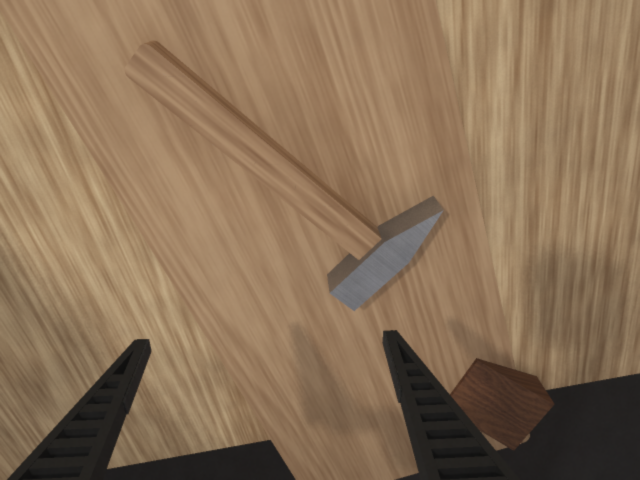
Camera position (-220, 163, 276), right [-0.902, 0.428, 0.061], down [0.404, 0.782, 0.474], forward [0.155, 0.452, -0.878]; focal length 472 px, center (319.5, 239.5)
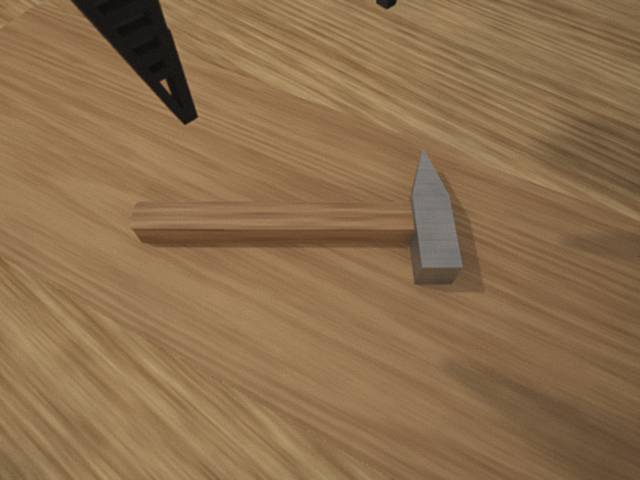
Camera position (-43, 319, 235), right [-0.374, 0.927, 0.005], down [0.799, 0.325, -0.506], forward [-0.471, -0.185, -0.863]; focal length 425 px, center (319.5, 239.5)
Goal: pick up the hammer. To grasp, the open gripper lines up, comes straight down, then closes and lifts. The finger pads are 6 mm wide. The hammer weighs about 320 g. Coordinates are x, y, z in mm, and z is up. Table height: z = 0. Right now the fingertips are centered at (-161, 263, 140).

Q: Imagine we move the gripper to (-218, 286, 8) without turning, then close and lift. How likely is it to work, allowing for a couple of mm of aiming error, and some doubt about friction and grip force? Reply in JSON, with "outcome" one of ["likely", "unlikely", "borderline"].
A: {"outcome": "unlikely"}

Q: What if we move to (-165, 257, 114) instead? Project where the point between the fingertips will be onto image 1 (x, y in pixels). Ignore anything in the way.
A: (273, 284)

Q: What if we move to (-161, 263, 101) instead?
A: (271, 282)

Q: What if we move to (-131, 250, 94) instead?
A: (200, 277)

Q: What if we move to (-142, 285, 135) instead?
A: (255, 386)
